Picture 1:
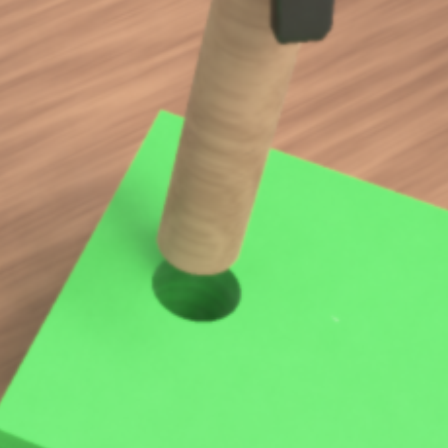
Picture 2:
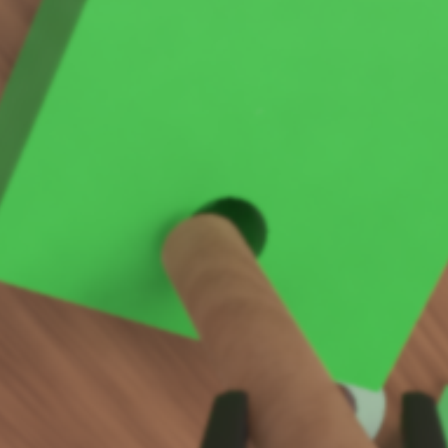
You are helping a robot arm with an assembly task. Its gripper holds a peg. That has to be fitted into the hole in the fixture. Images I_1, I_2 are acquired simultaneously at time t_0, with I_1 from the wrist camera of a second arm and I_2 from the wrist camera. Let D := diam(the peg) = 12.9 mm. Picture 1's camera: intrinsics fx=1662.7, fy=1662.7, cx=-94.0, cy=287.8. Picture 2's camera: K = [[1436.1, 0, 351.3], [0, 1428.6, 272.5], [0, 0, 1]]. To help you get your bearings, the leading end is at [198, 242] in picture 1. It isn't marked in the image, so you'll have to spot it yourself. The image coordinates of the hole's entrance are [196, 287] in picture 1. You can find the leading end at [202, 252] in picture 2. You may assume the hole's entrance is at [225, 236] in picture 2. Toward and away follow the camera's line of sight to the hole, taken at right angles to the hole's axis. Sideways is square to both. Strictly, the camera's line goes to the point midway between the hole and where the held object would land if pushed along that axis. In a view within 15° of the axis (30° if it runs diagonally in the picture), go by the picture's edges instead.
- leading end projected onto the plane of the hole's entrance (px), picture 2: [195, 240]
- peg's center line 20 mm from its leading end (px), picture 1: [222, 152]
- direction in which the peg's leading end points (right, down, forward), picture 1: [-0.04, 0.64, 0.77]
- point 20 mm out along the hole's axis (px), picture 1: [221, 198]
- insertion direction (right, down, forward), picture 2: [-0.31, -0.42, 0.85]

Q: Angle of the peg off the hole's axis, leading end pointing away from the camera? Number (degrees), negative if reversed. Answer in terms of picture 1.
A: 1
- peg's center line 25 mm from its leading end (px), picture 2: [244, 325]
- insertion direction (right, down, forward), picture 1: [-0.05, 0.65, 0.76]

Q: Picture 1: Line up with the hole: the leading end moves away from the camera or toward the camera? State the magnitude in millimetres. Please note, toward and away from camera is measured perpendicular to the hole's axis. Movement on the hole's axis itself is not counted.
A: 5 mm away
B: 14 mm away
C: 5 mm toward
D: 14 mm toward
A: C

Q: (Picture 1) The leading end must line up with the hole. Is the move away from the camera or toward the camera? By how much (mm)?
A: toward, 5 mm
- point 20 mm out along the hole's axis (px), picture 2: [257, 289]
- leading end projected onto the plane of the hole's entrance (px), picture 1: [192, 263]

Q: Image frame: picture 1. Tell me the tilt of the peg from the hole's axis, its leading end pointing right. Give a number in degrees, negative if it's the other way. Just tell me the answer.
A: 1

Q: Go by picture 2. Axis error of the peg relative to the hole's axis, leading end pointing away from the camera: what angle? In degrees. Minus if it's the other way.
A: -1
